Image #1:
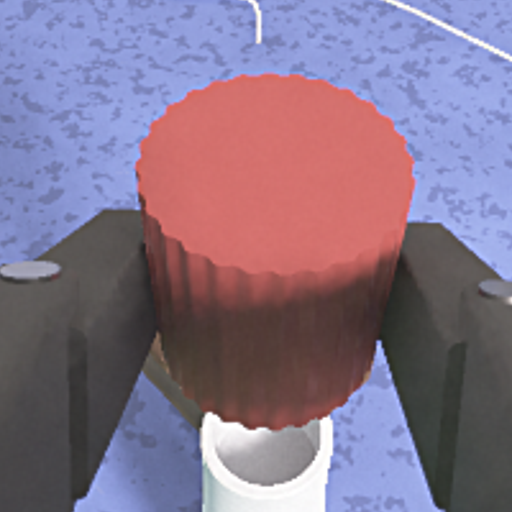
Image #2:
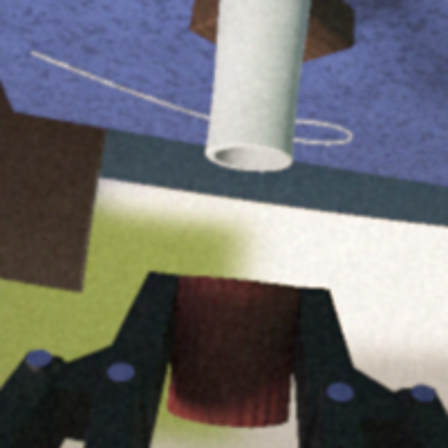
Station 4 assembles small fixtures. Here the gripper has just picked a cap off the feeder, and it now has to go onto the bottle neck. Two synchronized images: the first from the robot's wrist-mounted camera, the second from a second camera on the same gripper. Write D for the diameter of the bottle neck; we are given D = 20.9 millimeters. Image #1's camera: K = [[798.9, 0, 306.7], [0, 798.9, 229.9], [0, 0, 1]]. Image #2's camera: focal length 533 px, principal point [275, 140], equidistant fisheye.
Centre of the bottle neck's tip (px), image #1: [267, 433]
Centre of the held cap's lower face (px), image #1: [269, 331]
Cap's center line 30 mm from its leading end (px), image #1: [276, 169]
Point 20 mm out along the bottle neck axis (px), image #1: [270, 369]
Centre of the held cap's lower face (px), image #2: [239, 282]
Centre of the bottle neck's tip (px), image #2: [249, 159]
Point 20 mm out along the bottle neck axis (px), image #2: [241, 241]
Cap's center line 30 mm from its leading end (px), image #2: [228, 410]
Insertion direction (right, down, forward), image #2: [0.08, -0.94, 0.32]
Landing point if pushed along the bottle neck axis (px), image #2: [250, 159]
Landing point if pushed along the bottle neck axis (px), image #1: [265, 432]
